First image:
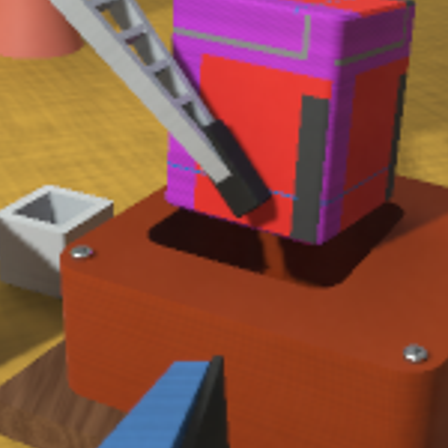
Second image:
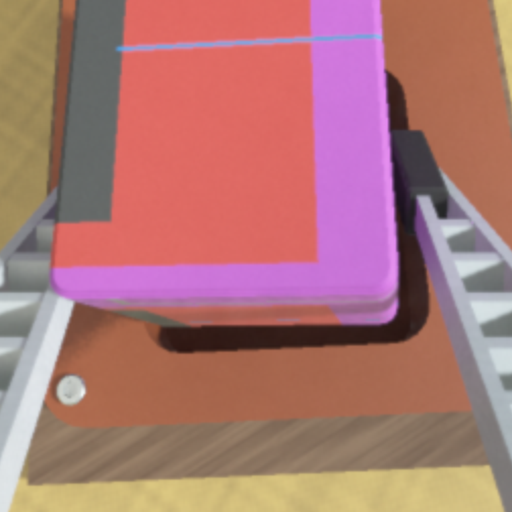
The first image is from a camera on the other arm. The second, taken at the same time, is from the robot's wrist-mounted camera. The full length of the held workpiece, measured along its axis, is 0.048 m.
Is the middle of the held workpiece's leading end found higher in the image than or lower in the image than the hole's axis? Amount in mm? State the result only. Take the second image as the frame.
lower, 0.6 mm

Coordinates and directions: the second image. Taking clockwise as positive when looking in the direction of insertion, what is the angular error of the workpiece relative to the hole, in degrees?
2°

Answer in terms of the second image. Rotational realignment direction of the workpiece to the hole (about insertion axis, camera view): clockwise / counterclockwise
counterclockwise

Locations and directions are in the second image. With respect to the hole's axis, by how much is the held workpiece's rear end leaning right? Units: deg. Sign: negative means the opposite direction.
-5

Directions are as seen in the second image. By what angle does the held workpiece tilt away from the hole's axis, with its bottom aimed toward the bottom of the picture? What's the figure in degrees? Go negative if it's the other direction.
-1

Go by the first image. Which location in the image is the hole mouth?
(282, 221)

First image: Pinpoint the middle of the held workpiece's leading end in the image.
(284, 200)

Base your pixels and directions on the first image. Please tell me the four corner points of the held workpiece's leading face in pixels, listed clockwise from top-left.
(166, 203), (256, 162), (391, 197), (318, 246)

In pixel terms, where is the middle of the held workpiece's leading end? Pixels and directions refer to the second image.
(270, 197)

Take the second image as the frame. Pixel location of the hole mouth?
(280, 199)

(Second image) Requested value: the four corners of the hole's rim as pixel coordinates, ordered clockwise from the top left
(146, 77), (401, 63), (435, 341), (142, 355)

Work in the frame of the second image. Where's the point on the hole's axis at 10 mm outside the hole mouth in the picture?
(279, 186)

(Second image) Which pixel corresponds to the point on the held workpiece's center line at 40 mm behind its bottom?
(230, 135)

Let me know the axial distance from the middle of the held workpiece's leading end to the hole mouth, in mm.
4.8 mm

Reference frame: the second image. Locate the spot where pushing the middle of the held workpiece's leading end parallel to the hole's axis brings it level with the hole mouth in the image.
(271, 203)

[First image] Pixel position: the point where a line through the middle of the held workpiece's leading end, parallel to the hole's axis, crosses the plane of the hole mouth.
(283, 218)

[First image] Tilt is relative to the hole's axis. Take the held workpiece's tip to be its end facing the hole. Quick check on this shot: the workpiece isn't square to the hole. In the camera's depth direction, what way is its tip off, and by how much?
Toward the camera, 5°
